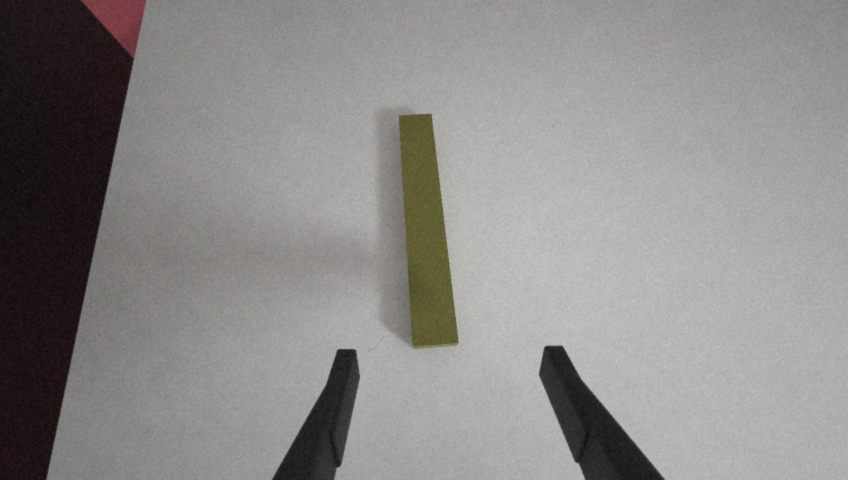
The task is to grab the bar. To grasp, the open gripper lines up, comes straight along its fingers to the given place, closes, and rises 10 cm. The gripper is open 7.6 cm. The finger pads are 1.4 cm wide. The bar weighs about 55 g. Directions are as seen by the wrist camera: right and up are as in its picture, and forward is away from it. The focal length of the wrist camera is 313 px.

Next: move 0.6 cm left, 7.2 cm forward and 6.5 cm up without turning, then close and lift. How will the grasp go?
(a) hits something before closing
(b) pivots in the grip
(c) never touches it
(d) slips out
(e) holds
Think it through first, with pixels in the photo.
Open fingertips: (372, 218) and (489, 217)
Their height above the table: 1.6 cm
Way in: clear.
The fingers overlap it by 0.5 cm from their tips.
Width at the pads: 2.6 cm
Once gripped, the pads press on it about 5° from head-on.
Weight: about 55 g
Center of mass: (423, 215)
The pads can hold that.
Answer: e

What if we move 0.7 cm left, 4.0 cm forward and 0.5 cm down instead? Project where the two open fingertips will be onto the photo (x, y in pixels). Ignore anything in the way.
(361, 344) and (500, 341)

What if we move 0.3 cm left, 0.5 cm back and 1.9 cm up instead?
(348, 321) and (538, 318)

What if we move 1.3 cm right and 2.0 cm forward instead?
(394, 347) and (552, 345)

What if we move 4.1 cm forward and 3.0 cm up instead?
(374, 278) and (512, 276)

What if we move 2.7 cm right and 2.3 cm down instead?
(422, 419) and (604, 416)

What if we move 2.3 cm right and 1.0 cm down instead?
(414, 387) and (597, 384)
